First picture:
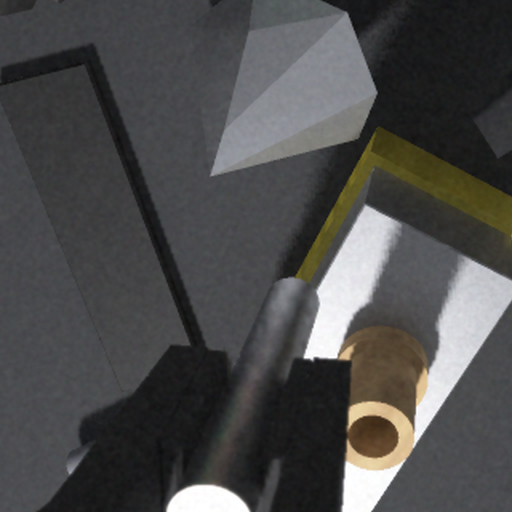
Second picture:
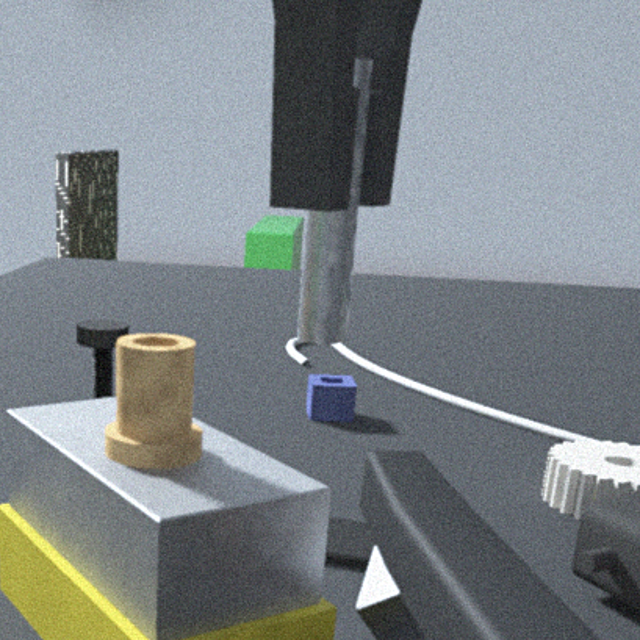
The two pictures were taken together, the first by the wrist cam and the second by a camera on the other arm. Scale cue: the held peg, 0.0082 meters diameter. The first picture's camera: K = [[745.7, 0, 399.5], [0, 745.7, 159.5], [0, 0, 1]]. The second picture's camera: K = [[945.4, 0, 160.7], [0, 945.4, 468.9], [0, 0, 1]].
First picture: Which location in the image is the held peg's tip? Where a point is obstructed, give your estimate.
(292, 302)
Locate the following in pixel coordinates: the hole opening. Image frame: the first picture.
(373, 436)
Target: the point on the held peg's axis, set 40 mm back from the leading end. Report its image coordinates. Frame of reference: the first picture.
(218, 496)
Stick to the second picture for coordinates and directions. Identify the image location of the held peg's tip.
(321, 339)
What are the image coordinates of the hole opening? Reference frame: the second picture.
(156, 341)
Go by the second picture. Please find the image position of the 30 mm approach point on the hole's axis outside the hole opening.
(160, 158)
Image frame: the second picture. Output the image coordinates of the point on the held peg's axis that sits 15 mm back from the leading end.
(329, 248)
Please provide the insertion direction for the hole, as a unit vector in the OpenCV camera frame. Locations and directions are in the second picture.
[-0.03, 0.94, 0.34]
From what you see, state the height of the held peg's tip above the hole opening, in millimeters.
2 mm
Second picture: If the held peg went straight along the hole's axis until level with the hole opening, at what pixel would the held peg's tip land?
(320, 350)
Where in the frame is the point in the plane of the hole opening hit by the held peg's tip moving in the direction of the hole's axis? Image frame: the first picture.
(295, 295)
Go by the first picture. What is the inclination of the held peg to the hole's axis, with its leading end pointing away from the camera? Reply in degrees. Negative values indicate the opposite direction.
0.0
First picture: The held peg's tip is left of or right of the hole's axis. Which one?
Left
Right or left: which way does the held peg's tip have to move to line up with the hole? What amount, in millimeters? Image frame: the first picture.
Right, 17 mm
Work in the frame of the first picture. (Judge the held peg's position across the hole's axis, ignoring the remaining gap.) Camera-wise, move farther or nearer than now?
Farther
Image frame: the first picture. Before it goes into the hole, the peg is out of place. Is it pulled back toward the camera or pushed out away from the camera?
Pulled back
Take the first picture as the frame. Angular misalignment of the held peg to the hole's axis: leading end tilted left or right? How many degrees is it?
0.0°
